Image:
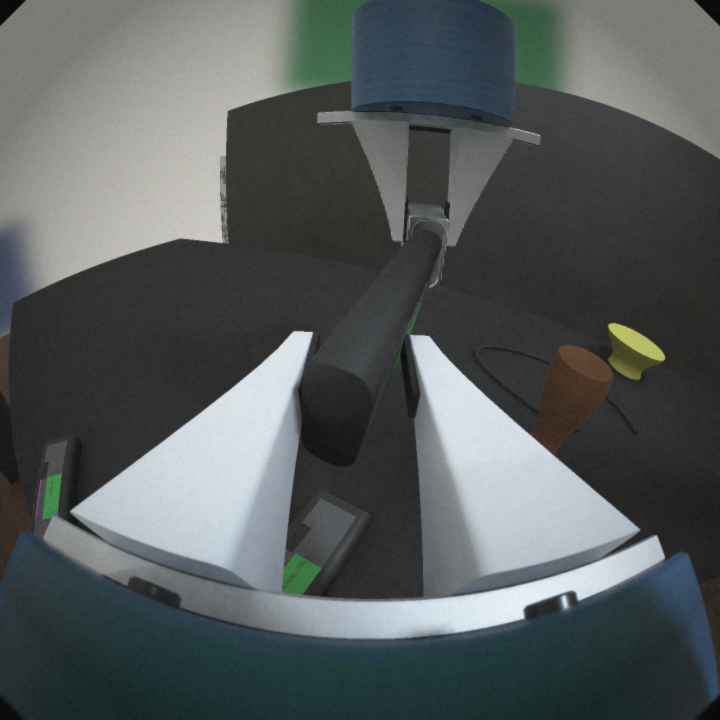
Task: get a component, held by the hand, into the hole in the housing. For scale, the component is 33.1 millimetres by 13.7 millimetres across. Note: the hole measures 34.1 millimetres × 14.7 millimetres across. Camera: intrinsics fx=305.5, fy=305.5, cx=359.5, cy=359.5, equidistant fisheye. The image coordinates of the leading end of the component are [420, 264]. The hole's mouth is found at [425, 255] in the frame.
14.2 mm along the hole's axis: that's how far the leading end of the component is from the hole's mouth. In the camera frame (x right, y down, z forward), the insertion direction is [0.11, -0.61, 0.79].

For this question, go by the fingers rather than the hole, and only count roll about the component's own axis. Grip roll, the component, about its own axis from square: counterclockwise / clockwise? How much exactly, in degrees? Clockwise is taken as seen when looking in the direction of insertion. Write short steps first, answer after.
Across its tip, its midline runs from [405, 259] to [434, 269]
Square in the fingers, that would run from [405, 261] to [435, 267]
So it's rolled about 8° clockwise
=> clockwise, 8°
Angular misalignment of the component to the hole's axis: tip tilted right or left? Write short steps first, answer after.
Tip at [420, 264]
50 mm back along its center line: [389, 319]
If it were straight, that would be at [429, 320]
The difference has a component of 39.1 px left
At about 3.27 px/mm, that's 39.1 / 3.27 = 12.0 mm
Its rear end leans asin(12.0 / 50) = 14° that way, so its tip points right
=> right
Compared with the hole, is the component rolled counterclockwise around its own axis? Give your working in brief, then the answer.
Across its tip, its midline runs from [405, 259] to [434, 269]
Matched to the hole, that would run from [405, 261] to [435, 267]
So it's rolled about 8° clockwise
=> no
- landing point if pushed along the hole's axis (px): [418, 254]
